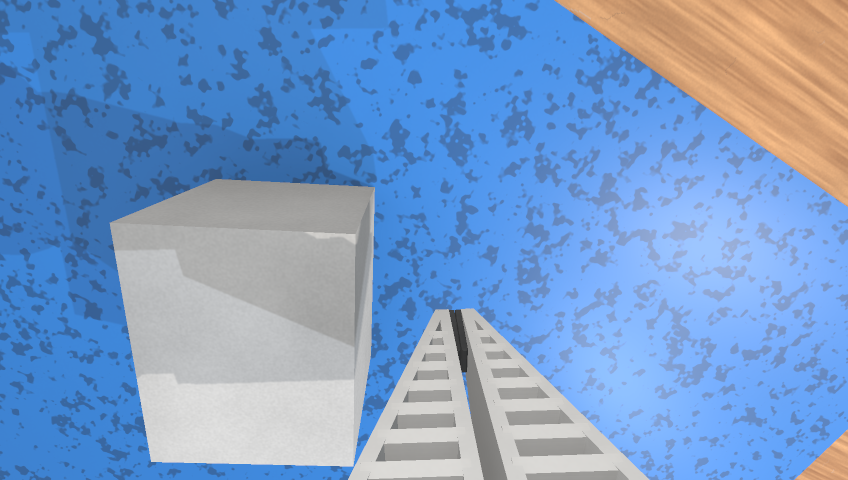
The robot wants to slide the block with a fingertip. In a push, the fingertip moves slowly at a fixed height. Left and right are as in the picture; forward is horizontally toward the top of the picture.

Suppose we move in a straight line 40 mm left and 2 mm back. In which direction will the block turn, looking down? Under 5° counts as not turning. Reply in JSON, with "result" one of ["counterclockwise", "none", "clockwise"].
{"result": "none"}

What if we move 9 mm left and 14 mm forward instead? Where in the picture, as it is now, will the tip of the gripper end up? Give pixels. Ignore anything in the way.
[420, 270]

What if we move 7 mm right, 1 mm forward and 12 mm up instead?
[490, 341]

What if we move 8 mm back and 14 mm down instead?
[449, 322]
